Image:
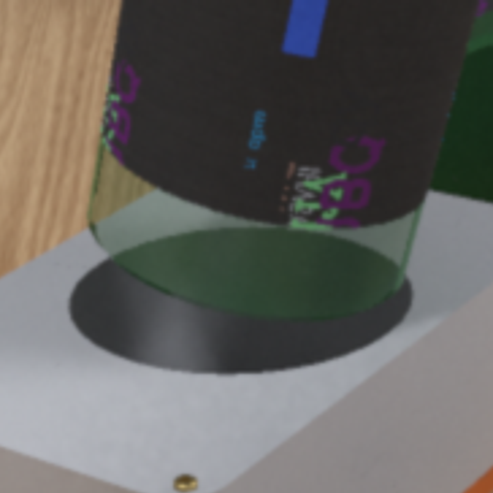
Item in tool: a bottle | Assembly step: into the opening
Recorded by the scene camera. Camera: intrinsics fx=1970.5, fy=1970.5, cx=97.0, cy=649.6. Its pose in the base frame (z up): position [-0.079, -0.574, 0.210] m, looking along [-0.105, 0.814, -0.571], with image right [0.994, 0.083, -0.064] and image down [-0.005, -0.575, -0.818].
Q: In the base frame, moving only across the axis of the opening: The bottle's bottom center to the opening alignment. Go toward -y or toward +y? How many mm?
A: 0 mm

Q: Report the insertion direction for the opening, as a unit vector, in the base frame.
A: [0.00, 0.00, -1.00]

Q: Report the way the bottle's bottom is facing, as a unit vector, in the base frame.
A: [-0.22, 0.02, -0.98]

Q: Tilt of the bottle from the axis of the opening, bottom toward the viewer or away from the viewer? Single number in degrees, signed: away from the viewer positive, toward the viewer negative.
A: +1.4

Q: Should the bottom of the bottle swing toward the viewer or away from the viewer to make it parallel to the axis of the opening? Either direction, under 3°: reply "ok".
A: ok

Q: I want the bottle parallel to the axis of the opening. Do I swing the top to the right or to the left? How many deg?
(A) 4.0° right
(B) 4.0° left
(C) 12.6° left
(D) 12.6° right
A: C

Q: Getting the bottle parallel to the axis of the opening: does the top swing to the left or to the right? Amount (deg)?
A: 12.6° left

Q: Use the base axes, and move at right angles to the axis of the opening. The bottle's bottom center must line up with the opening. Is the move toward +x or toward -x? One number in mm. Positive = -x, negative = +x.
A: +1

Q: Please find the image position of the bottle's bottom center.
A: [244, 248]

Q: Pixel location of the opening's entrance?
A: [239, 295]

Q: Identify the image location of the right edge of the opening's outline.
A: [412, 289]

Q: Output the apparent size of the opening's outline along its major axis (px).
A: 343

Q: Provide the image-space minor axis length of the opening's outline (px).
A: 147

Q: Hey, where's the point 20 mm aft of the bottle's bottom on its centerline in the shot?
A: [266, 149]

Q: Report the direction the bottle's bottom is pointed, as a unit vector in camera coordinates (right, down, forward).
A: [-0.15, 0.79, 0.59]

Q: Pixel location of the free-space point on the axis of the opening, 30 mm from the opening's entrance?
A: [235, 145]

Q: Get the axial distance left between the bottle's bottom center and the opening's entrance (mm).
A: 10

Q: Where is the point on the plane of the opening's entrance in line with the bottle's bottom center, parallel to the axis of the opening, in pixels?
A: [245, 296]

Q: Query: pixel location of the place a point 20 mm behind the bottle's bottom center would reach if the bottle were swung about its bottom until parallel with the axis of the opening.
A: [242, 147]
